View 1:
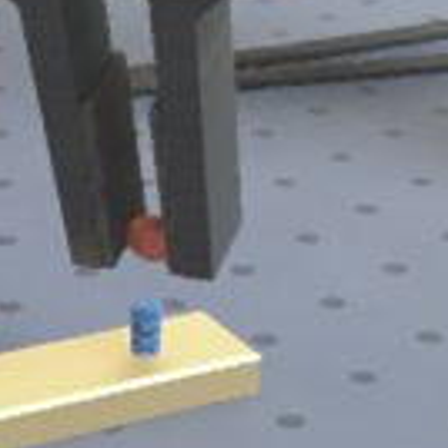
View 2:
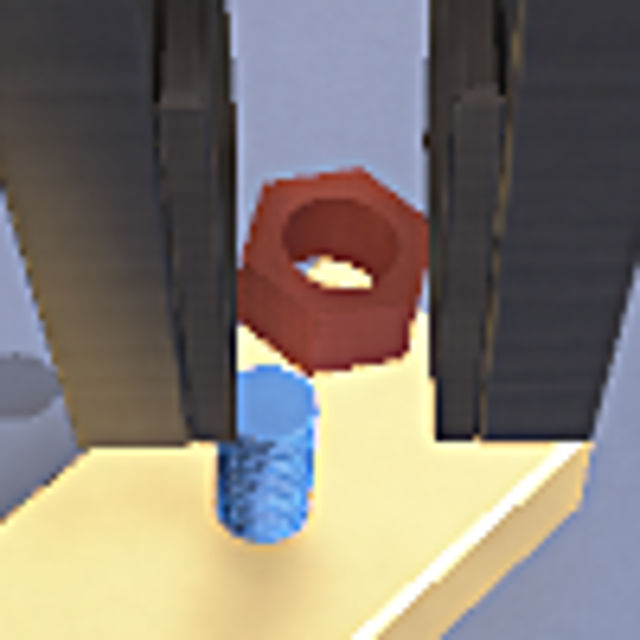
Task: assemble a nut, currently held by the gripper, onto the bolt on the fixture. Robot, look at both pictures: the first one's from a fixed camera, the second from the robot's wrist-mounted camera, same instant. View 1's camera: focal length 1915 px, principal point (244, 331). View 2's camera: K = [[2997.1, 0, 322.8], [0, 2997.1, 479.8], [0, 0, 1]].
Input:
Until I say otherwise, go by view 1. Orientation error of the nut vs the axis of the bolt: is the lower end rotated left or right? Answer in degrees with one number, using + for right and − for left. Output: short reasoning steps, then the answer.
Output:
Lower end at (157, 251)
10 mm back along its center line: (163, 202)
If it were straight, that would be at (159, 201)
The difference has a component of 4.3 px right
At about 5.55 px/mm, that's 4.3 / 5.55 = 0.8 mm
Its rear end leans asin(0.8 / 10) = 5° that way, so its lower end points left
=> -5
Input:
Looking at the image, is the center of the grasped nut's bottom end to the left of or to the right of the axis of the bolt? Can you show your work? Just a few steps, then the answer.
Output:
Lower end at (157, 251), bolt at (147, 302)
Gap along the axis ≈ 12.3 mm
Pushed straight on, it lands at (155, 311)
Its miss has a component of 8.5 px right
Scale that way ≈ 5.37 px/mm
Offset = 8.5 / 5.37 = 1.6 mm
=> Right
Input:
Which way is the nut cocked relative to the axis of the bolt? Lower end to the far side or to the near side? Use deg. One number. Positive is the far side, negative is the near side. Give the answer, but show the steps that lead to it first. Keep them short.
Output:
If it were straight, the nut would be seen about 66° from end-on
It's seen about 64° from end-on
Its rear end leans 66 - 64 = 2° to the near side, so its lower end points to the far side
=> 2
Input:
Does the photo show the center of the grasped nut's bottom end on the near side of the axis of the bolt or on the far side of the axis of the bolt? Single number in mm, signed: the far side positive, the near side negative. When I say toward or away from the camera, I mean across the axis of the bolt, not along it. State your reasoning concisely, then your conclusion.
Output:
View 1: lower end at (157, 251), bolt at (147, 302)
View 2: lower end at (327, 304), bolt at (268, 401)
Let g be the gap along the axis, d the offset away from view 1's camera, and s the offset to the right in view 1
s ≈ 1.6 mm
In view 1 it looks 9.5 mm out along the axis: 0.9 g + 0.43 d = 9.5
In view 2 it looks 5.4 mm out along the axis: 0.63 g + 0.73 d + 0.28 s = 5.4
Solving: g = 12.4 mm, d = -4.0 mm
=> -4.0
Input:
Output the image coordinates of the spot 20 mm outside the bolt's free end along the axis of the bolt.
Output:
(150, 204)
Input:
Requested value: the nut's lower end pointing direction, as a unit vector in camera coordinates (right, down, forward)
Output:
[-0.13, 0.88, 0.46]
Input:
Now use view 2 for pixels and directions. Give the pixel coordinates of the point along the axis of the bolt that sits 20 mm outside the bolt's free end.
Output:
(282, 162)
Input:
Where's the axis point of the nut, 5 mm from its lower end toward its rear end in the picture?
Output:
(340, 242)
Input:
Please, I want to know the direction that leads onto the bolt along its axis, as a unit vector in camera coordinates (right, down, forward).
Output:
[-0.05, 0.60, 0.80]
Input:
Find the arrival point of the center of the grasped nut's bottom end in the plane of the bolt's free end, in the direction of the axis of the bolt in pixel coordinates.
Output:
(316, 444)
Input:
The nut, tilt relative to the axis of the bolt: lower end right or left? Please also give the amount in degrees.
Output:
5° left
